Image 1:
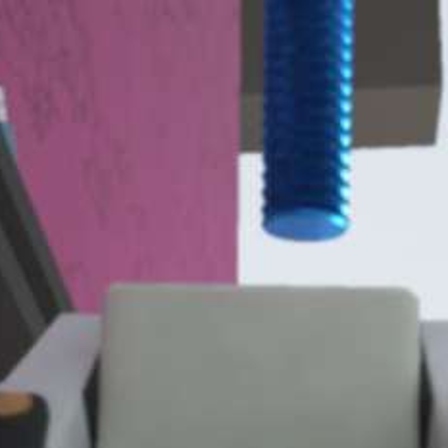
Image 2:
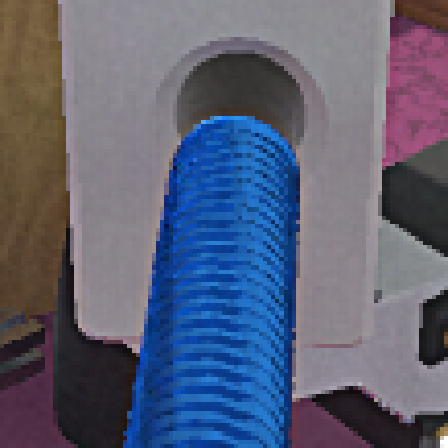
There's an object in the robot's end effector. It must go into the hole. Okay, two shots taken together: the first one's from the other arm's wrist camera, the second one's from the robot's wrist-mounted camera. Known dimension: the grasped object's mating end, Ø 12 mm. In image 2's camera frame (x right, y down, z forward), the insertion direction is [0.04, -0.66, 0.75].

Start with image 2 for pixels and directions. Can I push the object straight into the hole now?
Yes. It's lined up and straight, so guide it straight in.
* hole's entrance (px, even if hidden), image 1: (303, 309)
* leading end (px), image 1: (305, 230)
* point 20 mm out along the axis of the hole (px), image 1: (306, 158)
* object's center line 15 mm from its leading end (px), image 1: (306, 118)
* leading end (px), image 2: (234, 176)
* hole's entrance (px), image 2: (239, 125)
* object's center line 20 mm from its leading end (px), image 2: (223, 288)
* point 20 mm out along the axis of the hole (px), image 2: (229, 227)
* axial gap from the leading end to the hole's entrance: 10.5 mm
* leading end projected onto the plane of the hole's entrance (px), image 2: (239, 125)
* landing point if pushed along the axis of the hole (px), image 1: (303, 308)
